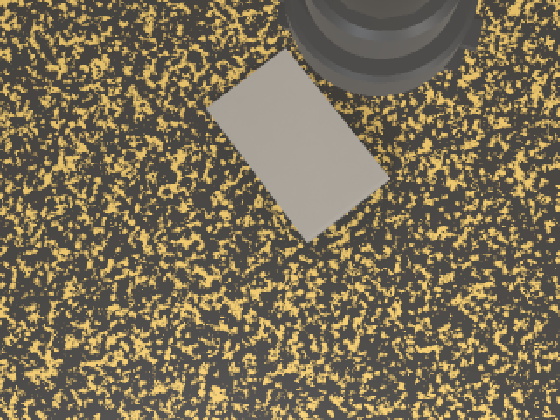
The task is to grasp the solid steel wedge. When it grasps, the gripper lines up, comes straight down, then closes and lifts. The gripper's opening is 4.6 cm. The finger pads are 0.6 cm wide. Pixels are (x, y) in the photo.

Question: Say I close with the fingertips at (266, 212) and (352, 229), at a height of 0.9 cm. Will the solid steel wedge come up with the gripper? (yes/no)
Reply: no
